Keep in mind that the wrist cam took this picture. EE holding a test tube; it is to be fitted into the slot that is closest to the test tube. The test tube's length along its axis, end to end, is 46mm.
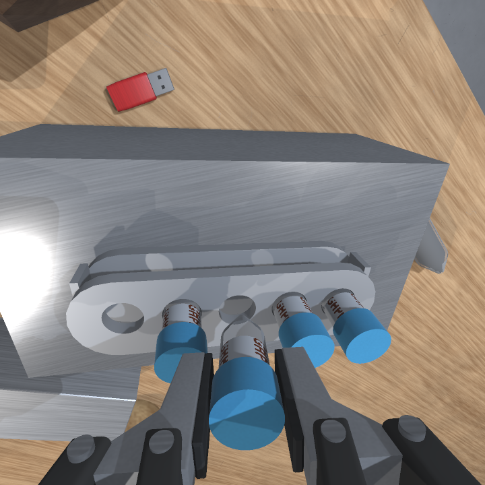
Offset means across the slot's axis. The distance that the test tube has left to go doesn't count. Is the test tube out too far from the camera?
No

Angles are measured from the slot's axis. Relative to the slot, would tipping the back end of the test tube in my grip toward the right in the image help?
Yes

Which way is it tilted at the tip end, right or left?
right

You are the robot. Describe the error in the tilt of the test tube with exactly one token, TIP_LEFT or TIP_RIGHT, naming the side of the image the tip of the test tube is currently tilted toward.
TIP_RIGHT

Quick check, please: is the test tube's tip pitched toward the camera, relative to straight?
No

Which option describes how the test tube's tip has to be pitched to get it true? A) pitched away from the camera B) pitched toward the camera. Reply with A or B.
B
